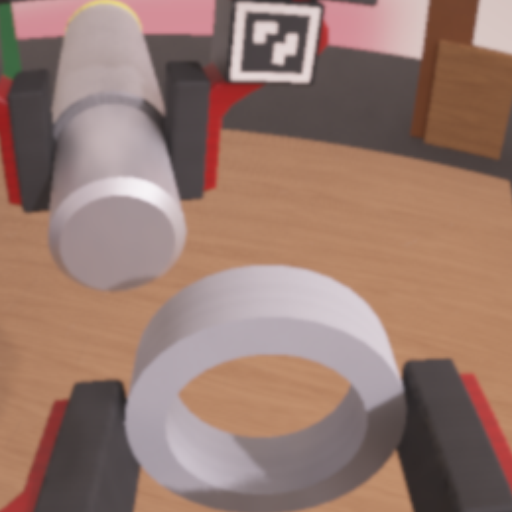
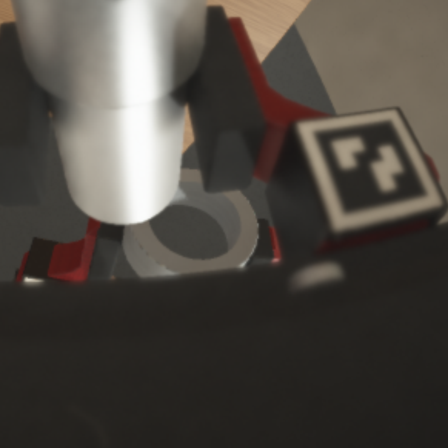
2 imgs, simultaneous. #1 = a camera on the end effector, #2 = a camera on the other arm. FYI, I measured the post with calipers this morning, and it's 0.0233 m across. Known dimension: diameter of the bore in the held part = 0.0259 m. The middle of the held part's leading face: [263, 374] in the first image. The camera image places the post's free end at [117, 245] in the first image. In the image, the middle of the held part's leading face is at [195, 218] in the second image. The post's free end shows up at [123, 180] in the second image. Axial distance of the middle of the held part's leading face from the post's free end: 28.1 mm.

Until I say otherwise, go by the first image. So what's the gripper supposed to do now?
Tilt the held part's rear end 10° right and 8° away from the camera, pivoting on its leading end. Move the held part 17.4 mm left and 7.6 mm toward the camera. Then push it straight on.
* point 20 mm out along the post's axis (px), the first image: [125, 324]
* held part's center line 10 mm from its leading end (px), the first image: [266, 425]
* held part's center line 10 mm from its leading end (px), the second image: [185, 238]
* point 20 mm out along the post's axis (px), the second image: [126, 224]
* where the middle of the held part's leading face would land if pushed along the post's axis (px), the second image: [206, 156]
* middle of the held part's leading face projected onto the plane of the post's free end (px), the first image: [226, 258]
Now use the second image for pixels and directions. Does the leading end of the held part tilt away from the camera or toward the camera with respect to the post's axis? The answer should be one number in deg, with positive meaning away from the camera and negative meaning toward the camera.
8
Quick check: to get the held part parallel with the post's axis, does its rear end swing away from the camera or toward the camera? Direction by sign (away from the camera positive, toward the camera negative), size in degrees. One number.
8
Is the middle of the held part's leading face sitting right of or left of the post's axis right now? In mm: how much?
right, 17.6 mm
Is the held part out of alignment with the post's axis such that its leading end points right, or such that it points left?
right
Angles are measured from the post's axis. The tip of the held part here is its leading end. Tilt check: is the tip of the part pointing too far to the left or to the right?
right
